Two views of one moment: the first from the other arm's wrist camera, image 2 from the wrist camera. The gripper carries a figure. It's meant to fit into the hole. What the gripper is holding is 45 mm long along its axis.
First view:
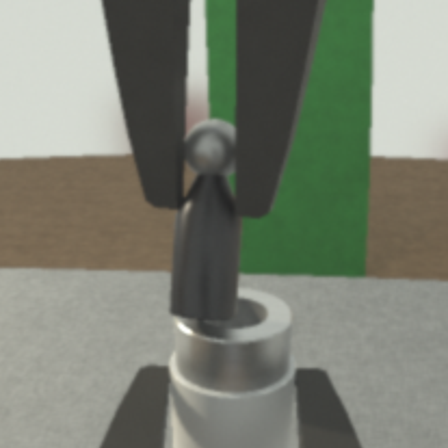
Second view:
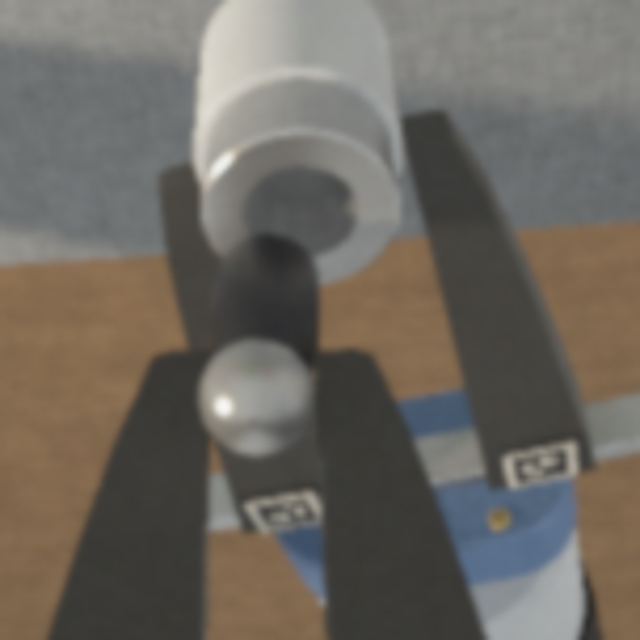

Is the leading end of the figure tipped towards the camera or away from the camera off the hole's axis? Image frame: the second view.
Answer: away
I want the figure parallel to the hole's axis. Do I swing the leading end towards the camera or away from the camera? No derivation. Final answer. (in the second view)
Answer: towards
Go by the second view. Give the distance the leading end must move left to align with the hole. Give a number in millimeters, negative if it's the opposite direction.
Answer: -4.9
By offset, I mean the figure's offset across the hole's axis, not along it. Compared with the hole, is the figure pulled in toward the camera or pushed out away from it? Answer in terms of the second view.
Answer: Pushed out
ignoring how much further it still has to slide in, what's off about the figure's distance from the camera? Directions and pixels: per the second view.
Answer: it's too far
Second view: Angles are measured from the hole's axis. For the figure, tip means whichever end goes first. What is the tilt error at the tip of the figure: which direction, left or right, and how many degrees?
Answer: Right, 2°
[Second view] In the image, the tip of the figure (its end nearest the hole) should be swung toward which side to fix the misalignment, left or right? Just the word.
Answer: left
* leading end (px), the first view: (202, 315)
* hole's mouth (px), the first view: (233, 312)
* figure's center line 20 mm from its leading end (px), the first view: (208, 228)
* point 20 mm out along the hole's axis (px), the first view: (234, 235)
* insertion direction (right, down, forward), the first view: [-0.02, 0.90, 0.43]
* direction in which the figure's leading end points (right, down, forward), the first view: [-0.07, 0.99, 0.09]
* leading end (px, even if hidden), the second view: (268, 281)
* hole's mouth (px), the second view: (300, 213)
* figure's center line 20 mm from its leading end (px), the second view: (263, 336)
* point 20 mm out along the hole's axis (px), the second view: (303, 307)
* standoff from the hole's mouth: 3.3 mm
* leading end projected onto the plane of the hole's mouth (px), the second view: (268, 266)
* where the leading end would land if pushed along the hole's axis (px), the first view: (202, 328)
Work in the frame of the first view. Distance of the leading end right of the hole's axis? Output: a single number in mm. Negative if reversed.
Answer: -7.4
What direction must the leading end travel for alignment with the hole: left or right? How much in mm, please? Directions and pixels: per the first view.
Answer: 7.4 mm right
